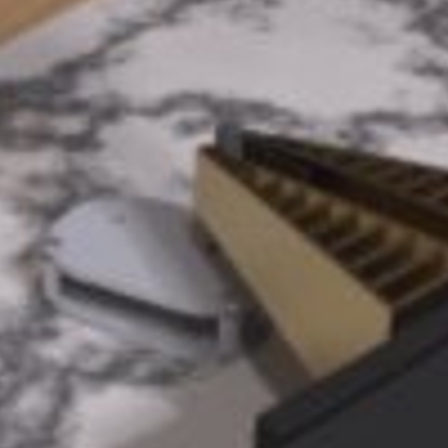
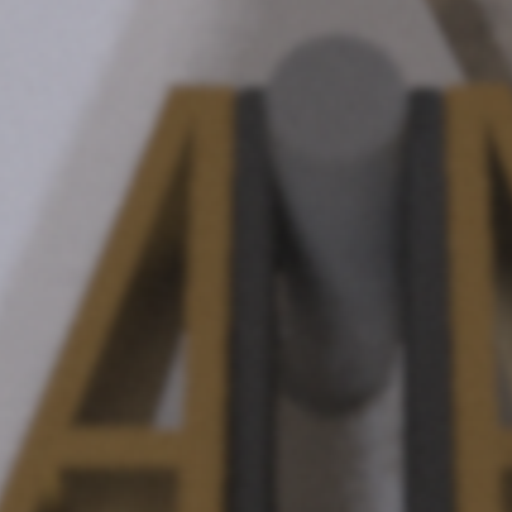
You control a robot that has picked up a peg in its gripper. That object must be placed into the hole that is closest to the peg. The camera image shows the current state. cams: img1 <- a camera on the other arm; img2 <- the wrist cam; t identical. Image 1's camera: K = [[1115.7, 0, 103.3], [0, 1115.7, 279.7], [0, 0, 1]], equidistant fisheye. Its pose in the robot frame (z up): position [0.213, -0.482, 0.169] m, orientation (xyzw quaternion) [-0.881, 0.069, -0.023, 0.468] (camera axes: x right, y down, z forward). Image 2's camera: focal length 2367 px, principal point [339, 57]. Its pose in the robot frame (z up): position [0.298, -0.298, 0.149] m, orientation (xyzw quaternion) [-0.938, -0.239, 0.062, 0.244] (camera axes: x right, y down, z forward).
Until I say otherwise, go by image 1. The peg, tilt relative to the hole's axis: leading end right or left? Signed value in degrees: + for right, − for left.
-1.0
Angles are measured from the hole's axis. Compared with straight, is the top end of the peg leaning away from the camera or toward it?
Toward
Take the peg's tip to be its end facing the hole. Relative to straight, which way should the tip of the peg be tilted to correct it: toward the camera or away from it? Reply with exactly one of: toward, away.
toward
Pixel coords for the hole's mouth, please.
[219, 249]
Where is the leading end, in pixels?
[222, 243]
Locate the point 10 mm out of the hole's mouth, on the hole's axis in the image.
[221, 215]
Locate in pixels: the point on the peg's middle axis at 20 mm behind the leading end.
[226, 175]
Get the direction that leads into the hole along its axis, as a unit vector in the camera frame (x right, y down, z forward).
[0.02, 0.83, 0.56]
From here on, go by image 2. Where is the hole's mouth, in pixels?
[329, 354]
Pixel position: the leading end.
[343, 344]
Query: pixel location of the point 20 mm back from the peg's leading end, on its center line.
[339, 210]
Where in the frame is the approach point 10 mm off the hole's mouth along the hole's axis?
[329, 287]
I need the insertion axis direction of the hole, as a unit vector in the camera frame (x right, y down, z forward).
[0.00, 0.49, 0.87]
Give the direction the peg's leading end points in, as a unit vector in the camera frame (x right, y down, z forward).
[0.01, 0.46, 0.89]
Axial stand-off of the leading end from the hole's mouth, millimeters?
1.6 mm
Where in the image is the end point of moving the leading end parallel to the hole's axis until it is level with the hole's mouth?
[343, 354]
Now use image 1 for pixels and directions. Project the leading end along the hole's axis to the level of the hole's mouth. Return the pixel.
[222, 248]
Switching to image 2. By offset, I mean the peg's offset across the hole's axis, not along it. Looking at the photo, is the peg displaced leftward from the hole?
No
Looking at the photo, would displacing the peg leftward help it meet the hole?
Yes
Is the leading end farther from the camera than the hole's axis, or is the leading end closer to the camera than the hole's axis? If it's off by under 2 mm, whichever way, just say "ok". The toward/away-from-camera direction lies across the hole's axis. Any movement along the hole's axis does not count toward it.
ok
